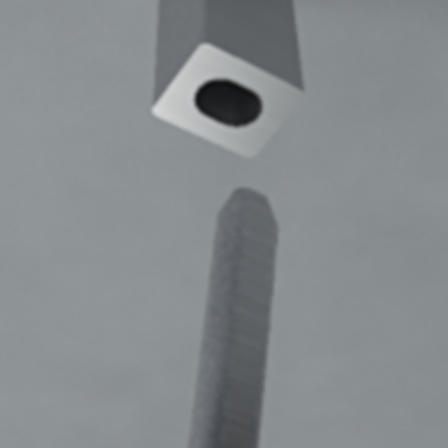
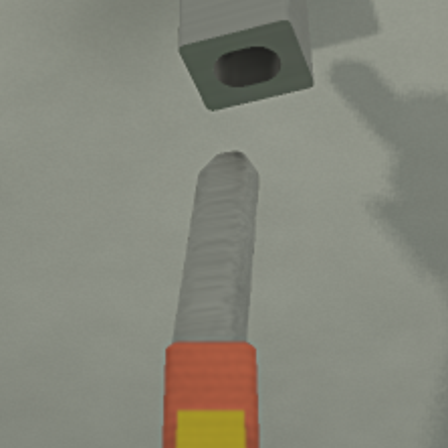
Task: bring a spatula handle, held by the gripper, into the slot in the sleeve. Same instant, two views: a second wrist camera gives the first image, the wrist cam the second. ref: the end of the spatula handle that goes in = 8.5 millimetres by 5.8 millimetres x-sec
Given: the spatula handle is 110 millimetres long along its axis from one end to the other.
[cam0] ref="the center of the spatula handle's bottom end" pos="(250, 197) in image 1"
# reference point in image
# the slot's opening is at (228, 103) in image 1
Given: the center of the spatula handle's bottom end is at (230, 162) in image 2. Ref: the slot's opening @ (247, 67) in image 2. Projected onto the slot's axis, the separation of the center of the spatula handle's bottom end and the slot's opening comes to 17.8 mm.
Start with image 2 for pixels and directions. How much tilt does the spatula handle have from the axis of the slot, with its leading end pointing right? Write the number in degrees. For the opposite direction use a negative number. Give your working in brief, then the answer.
Leading end at (230, 162)
30 mm back along its center line: (212, 317)
If it were straight, that would be at (233, 354)
The difference has a component of 19.8 px left
At about 8.59 px/mm, that's 19.8 / 8.59 = 2.3 mm
Its tail end leans asin(2.3 / 30) = 4° that way, so its leading end points right
Answer: 4
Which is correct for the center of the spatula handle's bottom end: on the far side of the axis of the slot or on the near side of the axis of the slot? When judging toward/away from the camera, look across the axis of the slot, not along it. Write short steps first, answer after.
Image 2: leading end at (230, 162), slot at (247, 67)
Image 1: leading end at (250, 197), slot at (228, 103)
Let g be the gap along the axis, d the offset away from image 2's camera, and s the offset to the right in image 2
s ≈ -2.7 mm
In image 2 it looks 12.9 mm out along the axis: 0.69 g + 0.72 d + 0.01 s = 12.9
In image 1 it looks 12.3 mm out along the axis: 0.62 g - 0.5 d - 0.61 s = 12.3
Solving: g = 17.9 mm, d = 0.8 mm
Answer: Far side
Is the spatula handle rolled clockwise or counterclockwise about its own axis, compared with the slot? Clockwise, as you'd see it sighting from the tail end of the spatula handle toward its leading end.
Clockwise
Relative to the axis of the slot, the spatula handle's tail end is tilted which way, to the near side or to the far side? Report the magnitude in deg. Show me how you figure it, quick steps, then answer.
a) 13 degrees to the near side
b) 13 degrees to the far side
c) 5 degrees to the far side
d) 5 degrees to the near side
If it were straight, the spatula handle would be seen about 49° from end-on
It's seen about 36° from end-on
Its tail end leans 49 - 36 = 13° to the near side, so its leading end points to the far side
Answer: a
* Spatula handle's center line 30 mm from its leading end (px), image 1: (227, 410)
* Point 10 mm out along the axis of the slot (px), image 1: (230, 149)
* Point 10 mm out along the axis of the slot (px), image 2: (248, 116)
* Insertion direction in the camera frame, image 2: [0.00, -0.68, 0.73]
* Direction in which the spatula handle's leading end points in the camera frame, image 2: [0.08, -0.50, 0.86]
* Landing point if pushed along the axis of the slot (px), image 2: (228, 71)
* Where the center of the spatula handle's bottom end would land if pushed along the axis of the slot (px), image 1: (245, 111)
